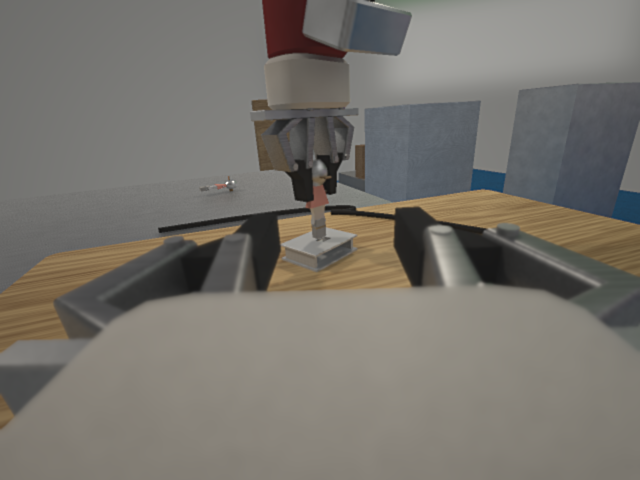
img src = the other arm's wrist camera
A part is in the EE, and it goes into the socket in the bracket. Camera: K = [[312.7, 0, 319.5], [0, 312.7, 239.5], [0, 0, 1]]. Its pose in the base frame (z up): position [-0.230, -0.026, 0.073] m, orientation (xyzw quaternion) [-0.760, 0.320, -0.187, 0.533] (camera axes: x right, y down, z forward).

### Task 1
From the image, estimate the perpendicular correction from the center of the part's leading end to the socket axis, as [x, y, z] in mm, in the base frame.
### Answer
[2.5, -2.1, 0.0]
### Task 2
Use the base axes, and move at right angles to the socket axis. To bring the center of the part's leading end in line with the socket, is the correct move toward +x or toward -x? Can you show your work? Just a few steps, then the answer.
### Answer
Move to the right ≈ 3.3 mm, along [0.74, -0.68, 0.00]
Move further from the camera ≈ 0.2 mm, along [0.68, 0.74, 0.00]
x: 3.3 × 0.74 + 0.2 × 0.68 = 2.6 mm
Answer: +x
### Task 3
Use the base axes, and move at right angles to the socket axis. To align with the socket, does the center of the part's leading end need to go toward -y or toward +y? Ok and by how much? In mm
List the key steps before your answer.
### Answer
Move to the right ≈ 3.3 mm, along [0.74, -0.68, 0.00]
Move further from the camera ≈ 0.2 mm, along [0.68, 0.74, 0.00]
y: 3.3 × -0.68 + 0.2 × 0.74 = -2.1 mm
Answer: -y, 2.1 mm
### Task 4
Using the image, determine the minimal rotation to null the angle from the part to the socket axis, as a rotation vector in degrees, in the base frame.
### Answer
[0, 0, 0]
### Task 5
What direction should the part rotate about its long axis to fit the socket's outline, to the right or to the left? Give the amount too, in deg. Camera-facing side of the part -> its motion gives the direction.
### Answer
Unclear from this view: somewhere between 11° left and 25° right. I'd look again from closer, or from another side.
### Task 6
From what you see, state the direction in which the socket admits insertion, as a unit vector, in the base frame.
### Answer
[0.00, 0.00, -1.00]
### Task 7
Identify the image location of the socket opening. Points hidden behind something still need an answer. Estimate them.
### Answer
(323, 239)
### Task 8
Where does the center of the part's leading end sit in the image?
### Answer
(319, 236)
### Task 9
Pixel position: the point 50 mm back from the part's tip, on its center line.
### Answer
(315, 177)
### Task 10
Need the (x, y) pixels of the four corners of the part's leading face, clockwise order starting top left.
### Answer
(312, 237), (321, 234), (326, 235), (317, 239)
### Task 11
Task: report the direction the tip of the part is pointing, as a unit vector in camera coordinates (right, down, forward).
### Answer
[0.06, 0.93, 0.36]
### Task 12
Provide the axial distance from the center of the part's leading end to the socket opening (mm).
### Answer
2.8 mm
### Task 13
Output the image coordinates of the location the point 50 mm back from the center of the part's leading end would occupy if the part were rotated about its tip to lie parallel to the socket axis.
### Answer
(315, 177)
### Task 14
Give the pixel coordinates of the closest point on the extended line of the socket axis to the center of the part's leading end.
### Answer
(323, 236)
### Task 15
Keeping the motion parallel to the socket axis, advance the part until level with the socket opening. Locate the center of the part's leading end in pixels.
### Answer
(319, 239)
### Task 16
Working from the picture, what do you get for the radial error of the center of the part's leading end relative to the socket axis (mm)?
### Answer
3.3 mm
